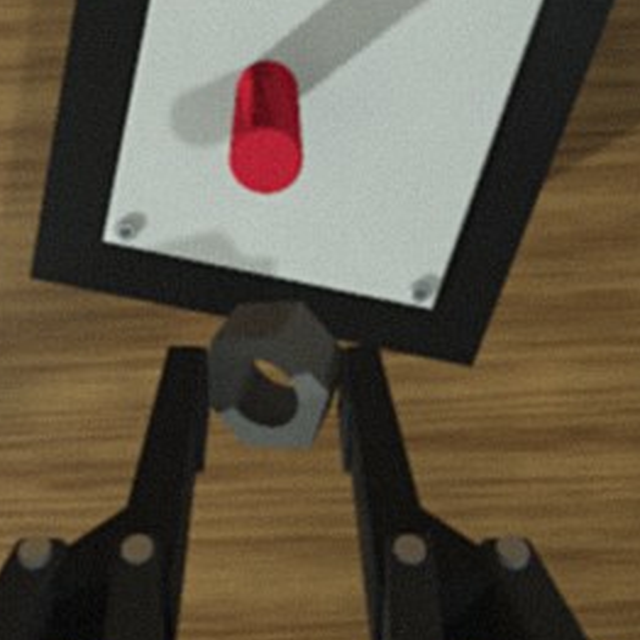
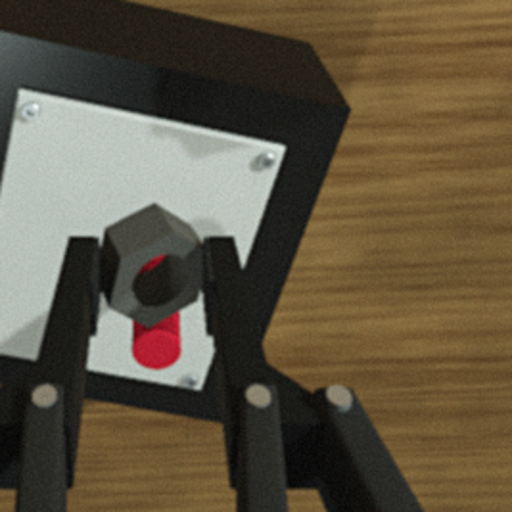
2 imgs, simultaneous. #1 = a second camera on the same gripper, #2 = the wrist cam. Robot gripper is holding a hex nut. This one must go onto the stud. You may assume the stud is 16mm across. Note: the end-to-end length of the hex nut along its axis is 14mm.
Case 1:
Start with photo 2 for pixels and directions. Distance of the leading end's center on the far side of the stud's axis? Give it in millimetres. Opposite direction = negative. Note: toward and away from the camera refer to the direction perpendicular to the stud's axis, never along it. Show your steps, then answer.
Photo 2: leading end at (142, 248), stud at (156, 351)
Photo 1: leading end at (284, 354), stud at (265, 162)
Let g be the gap along the axis, d the offset away from photo 2's camera, and s the offset to the right in photo 2
s ≈ -4.2 mm
In photo 2 it looks -25.7 mm out along the axis: 0.72 g + 0.7 d + 0.01 s = -25.7
In photo 1 it looks 41.4 mm out along the axis: 0.43 g - 0.9 d + 0.02 s = 41.4
Solving: g = 6.3 mm, d = -43.1 mm
=> -43.1
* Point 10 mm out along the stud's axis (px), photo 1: (265, 183)
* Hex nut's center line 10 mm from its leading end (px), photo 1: (267, 382)
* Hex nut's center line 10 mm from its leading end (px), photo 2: (156, 271)
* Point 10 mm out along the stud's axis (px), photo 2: (156, 379)
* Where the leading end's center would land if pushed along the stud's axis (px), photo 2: (142, 234)
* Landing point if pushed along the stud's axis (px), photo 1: (284, 336)
